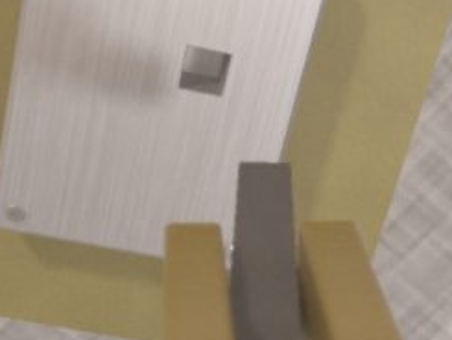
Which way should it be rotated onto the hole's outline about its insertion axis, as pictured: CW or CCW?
CW
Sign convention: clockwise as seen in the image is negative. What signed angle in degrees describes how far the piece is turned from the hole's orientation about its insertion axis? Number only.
13
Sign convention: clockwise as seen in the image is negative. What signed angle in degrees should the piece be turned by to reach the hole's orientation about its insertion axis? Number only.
-13
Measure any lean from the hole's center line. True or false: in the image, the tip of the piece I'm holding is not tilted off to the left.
True
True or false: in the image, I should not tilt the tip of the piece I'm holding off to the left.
False
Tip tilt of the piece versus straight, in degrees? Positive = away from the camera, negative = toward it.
+2°
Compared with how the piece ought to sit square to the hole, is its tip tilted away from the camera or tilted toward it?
Away from the camera
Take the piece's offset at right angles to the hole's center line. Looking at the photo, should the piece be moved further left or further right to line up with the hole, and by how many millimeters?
Further left, 7.3 mm
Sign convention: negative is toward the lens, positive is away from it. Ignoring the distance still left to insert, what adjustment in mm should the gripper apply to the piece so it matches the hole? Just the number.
-10.2
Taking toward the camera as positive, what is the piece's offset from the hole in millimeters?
-10.2 mm
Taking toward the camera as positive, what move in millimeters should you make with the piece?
10.2 mm
